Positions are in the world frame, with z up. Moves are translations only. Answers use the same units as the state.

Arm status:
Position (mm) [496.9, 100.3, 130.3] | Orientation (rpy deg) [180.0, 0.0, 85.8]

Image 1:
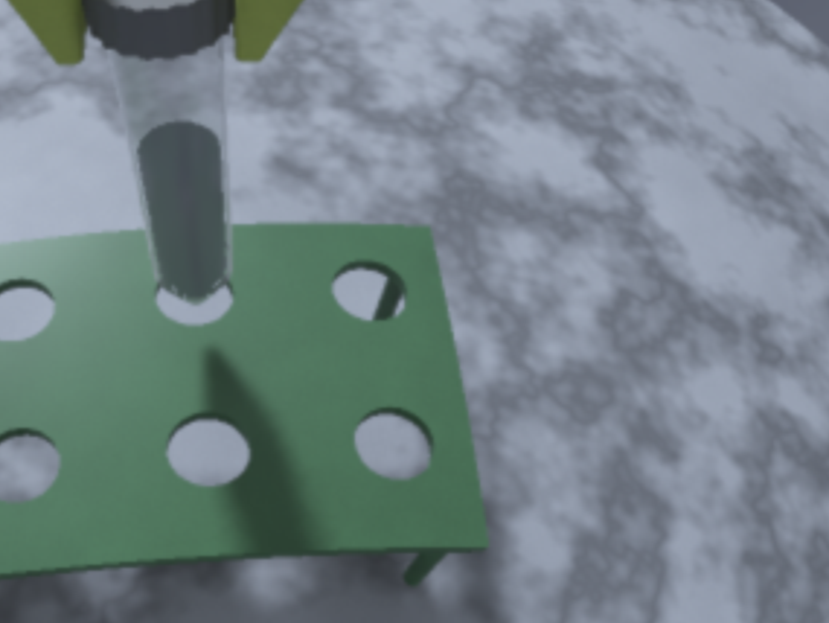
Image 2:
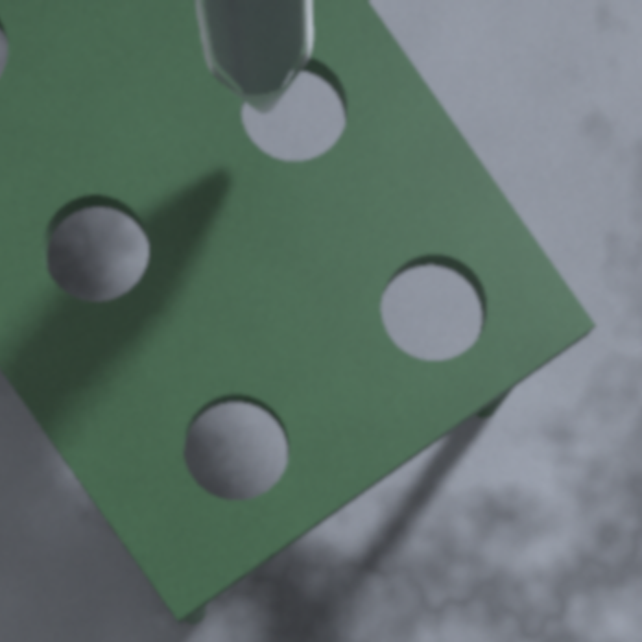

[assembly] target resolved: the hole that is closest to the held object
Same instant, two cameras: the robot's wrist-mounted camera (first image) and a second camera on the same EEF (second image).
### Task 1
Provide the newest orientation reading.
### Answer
[180.0, 0.0, 85.8]
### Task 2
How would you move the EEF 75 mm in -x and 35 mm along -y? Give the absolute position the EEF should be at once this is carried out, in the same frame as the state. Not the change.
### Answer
[421.9, 65.3, 130.3]
